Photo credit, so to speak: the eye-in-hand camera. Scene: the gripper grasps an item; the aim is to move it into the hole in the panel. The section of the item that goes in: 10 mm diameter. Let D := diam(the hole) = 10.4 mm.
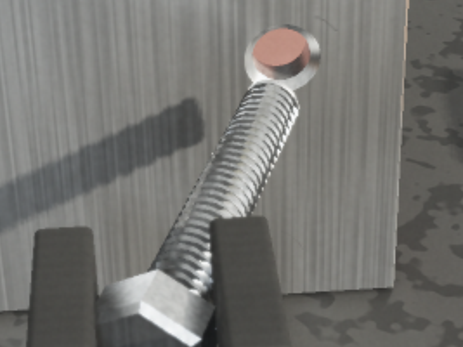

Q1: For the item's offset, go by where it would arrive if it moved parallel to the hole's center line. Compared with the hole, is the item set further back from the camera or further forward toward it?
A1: Further back
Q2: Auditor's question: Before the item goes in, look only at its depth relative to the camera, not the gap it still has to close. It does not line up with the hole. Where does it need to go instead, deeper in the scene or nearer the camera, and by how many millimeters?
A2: Nearer the camera, 3.6 mm
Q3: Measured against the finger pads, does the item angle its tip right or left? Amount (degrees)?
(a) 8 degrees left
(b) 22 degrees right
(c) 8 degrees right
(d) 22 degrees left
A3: b
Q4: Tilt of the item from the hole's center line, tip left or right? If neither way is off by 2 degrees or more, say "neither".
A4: Right
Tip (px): x=272, y=102
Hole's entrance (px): x=282, y=58
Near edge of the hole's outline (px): x=276, y=33
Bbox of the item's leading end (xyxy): [245, 78, 299, 126]
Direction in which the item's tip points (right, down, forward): [0.33, -0.47, 0.82]
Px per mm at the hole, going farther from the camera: 4.9
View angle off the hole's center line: 29 degrees
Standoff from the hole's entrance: 0.78 cm
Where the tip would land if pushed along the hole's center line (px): x=267, y=80
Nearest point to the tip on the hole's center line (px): x=288, y=80
